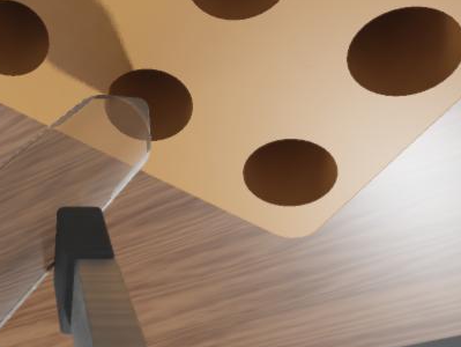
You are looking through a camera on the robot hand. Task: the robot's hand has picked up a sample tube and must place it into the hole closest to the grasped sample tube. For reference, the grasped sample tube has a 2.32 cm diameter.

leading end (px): (139, 107)
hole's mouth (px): (147, 106)
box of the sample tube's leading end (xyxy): [129, 98, 148, 116]
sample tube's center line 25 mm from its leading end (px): (101, 142)
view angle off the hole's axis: 33 deg
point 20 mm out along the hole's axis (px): (142, 147)
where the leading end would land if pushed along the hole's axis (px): (139, 105)
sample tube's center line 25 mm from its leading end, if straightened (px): (130, 160)
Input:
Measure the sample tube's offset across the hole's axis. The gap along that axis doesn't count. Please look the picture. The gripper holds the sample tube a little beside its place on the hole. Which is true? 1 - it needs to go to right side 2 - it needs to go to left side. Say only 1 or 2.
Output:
1
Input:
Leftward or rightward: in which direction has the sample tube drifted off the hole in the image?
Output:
Leftward
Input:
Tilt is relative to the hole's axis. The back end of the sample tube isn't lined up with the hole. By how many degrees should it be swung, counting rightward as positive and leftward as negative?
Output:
+18°
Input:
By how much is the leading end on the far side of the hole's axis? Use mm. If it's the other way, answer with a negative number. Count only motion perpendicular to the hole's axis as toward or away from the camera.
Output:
0.1
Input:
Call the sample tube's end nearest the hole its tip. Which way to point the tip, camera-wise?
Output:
Toward the camera.
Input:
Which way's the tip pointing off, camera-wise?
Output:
Away from the camera.
